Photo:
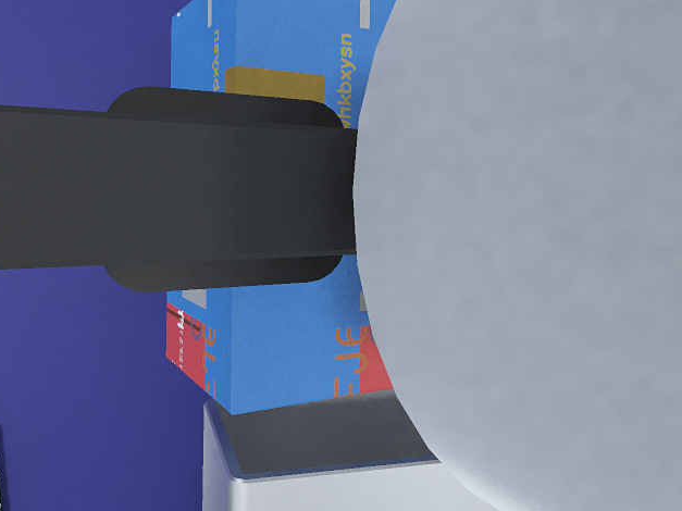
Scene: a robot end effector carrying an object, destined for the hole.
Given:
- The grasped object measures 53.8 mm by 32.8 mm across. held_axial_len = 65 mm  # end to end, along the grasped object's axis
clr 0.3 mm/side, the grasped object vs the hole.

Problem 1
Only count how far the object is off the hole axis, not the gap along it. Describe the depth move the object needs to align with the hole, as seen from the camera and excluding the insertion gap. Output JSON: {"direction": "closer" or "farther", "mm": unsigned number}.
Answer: {"direction": "farther", "mm": 2.7}
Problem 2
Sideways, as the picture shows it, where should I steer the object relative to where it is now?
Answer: Further right
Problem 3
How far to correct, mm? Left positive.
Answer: -7.0 mm
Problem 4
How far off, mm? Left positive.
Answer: 7.0 mm
